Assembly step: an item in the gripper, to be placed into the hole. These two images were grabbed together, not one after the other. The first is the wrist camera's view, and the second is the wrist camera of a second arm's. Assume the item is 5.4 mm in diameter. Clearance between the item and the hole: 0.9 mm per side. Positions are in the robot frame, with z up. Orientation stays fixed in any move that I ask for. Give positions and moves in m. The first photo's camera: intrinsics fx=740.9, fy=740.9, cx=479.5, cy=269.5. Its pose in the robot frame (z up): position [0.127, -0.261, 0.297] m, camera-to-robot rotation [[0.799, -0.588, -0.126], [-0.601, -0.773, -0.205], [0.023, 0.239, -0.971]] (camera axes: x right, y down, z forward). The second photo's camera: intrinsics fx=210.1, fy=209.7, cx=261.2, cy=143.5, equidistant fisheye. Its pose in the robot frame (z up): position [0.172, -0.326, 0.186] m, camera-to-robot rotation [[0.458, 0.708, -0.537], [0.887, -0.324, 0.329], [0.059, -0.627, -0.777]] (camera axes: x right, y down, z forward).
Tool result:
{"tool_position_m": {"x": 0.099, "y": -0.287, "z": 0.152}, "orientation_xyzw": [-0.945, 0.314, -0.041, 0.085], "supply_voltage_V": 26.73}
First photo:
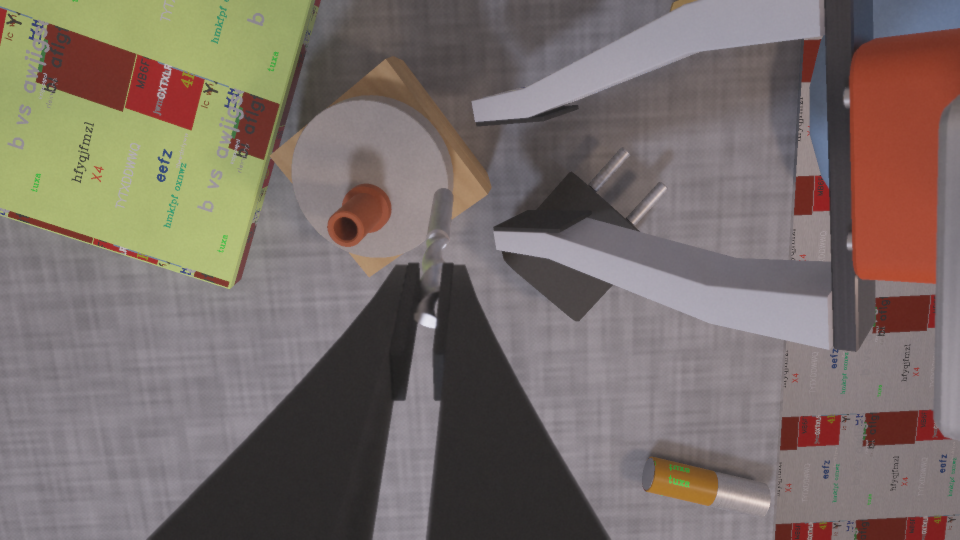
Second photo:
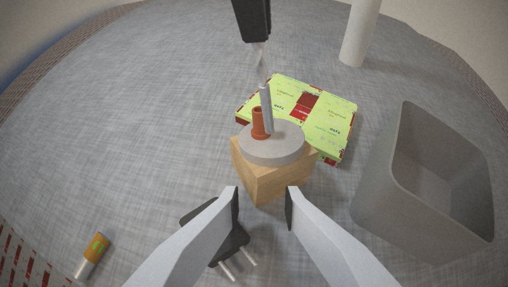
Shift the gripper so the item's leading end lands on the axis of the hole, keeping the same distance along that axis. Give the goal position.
{"x": 0.069, "y": -0.278, "z": 0.145}
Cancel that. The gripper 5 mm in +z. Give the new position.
{"x": 0.099, "y": -0.287, "z": 0.157}
